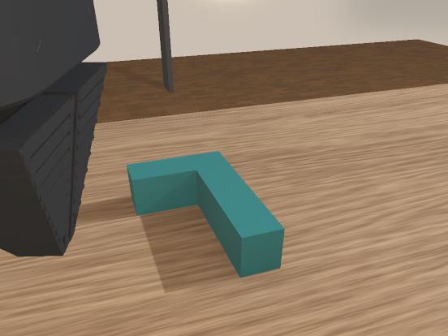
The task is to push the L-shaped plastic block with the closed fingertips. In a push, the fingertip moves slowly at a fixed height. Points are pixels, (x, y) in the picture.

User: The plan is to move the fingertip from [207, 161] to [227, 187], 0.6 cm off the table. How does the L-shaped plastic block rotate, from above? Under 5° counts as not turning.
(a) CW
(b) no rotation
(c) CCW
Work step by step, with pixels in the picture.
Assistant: In the picture, it goes mostly down.
The center of mass is at [207, 198]. Projected to the push's height, it's at [208, 207].
The push's line passes right of the center of mass.
Pushing down, right of the center of mass, turns it clockwise.
Answer: a
